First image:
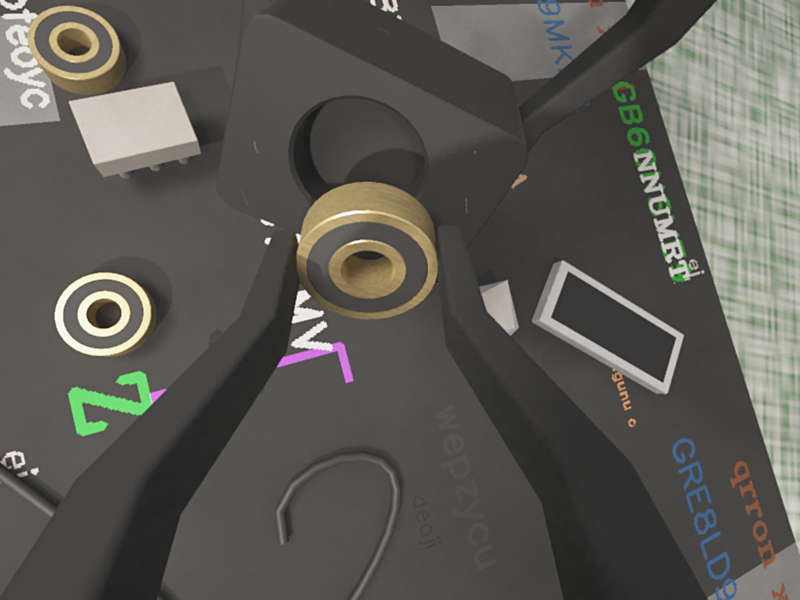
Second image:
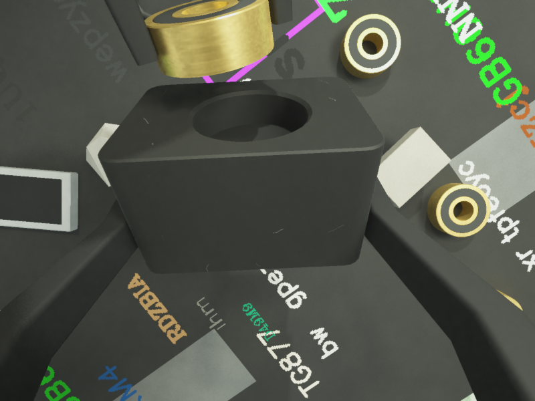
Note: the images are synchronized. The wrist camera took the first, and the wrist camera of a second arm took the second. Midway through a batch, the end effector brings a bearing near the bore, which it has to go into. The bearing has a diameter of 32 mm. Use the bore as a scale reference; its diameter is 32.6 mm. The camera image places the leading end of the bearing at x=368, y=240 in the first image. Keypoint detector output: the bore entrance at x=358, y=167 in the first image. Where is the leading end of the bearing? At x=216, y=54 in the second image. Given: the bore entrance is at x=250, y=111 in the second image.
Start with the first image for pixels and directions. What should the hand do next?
Tilt the bearing's back end 7° left, pivoting on its leading end. Shift the bearing 0.0071 m left and 0.0104 m toward the camera. Then push it straight in.
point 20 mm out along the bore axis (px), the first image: x=343, y=214
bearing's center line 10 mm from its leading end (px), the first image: x=367, y=267
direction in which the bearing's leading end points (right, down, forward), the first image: [-0.03, -0.70, 0.71]
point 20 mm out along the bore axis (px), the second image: x=243, y=32
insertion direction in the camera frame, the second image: [0.04, 0.78, 0.63]
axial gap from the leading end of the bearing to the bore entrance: 0.0131 m
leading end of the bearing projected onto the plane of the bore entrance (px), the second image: x=223, y=100
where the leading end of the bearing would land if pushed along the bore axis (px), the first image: x=376, y=210
